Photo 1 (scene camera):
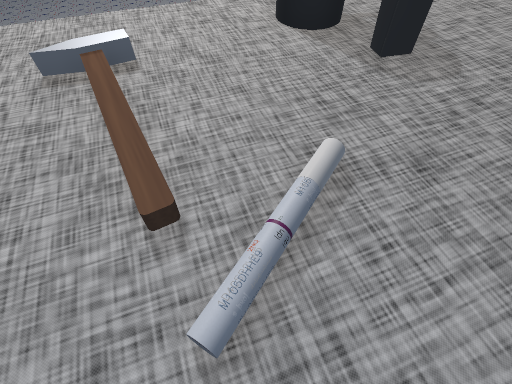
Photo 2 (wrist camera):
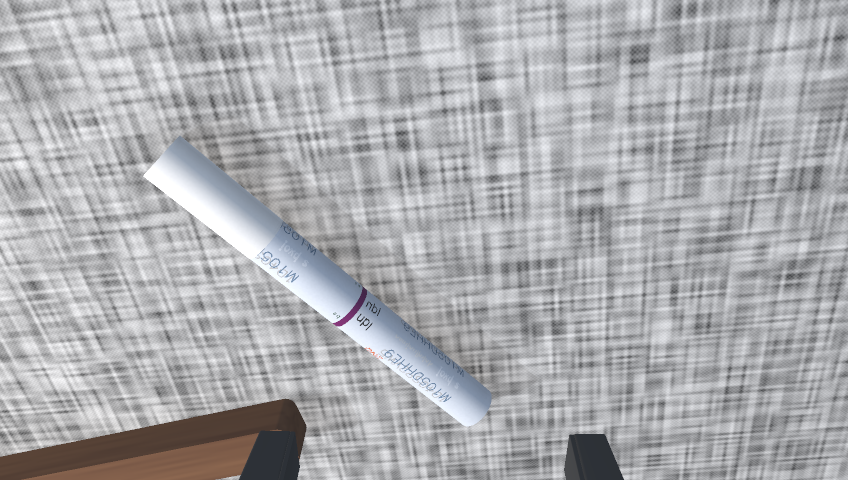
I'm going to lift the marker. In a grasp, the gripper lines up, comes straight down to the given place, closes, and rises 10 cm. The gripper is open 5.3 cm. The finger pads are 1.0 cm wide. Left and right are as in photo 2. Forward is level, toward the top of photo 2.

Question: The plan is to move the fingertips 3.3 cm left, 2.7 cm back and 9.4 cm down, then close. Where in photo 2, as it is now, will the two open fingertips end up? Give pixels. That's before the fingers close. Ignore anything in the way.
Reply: (257, 290) and (412, 291)

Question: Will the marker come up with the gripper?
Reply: Yes.
